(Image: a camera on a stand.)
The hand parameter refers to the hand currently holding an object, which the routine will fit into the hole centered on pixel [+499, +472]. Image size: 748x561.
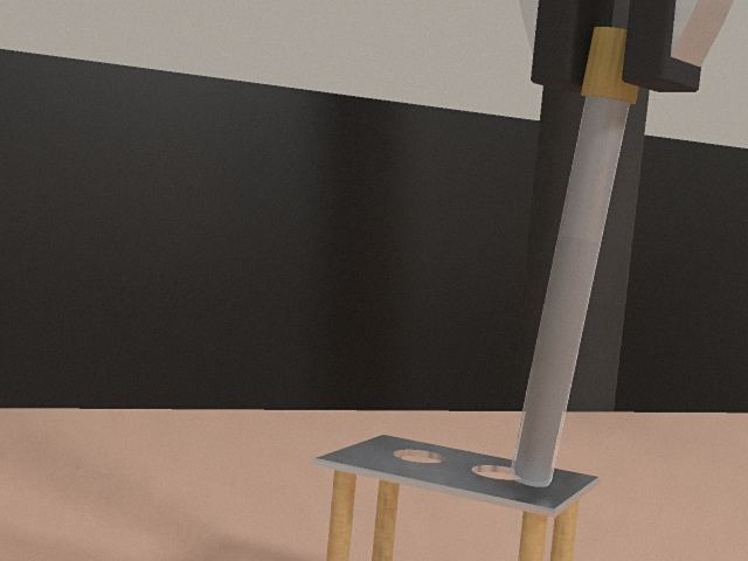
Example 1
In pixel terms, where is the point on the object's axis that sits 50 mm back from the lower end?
[578, 244]
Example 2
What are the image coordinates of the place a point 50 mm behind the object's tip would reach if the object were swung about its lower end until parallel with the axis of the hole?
[554, 240]
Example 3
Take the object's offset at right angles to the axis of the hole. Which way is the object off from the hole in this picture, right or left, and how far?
Right, 6.7 mm
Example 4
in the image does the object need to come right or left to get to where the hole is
left
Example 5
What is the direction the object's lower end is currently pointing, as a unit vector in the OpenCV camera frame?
[-0.17, 0.97, 0.14]
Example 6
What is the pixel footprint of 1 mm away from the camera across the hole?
1.1
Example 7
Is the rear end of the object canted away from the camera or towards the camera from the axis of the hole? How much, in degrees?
towards, 3°
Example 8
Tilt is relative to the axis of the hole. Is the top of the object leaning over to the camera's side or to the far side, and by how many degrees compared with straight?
To the camera's side, 3 degrees.
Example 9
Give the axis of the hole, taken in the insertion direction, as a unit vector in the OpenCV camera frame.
[-0.09, 0.99, 0.08]
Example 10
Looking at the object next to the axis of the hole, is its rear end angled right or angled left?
right
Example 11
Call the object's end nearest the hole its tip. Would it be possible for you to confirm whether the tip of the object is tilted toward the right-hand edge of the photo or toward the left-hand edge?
It is tilted toward the left-hand edge.
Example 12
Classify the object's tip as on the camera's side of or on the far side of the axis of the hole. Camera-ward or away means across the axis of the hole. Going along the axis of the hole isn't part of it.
camera's side
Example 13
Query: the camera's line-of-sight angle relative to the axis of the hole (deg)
77°
